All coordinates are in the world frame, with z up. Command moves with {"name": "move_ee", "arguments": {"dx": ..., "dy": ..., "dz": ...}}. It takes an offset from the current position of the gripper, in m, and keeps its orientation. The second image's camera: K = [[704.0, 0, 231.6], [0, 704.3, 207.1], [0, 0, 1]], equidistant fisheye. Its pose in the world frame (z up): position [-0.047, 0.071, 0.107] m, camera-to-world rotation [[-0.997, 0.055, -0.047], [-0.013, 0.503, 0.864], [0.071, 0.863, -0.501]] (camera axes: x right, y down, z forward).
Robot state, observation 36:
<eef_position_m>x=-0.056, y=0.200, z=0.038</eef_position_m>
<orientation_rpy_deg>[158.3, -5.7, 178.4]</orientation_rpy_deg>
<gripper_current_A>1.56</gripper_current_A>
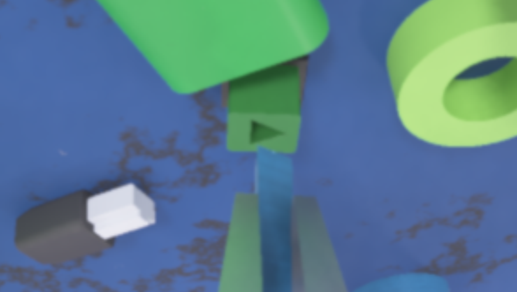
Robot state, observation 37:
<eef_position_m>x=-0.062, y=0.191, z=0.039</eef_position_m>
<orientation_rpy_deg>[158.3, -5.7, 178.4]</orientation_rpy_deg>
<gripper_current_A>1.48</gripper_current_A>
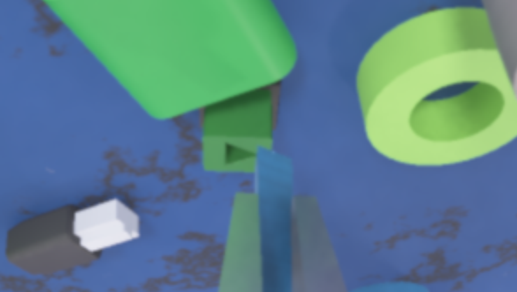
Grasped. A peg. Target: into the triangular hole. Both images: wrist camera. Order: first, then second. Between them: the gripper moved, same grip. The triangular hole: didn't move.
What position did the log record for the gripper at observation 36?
x=-0.056, y=0.200, z=0.038
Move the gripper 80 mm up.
{"name": "move_ee", "arguments": {"dx": 0.000, "dy": 0.000, "dz": 0.080}}
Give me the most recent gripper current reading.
1.48 A
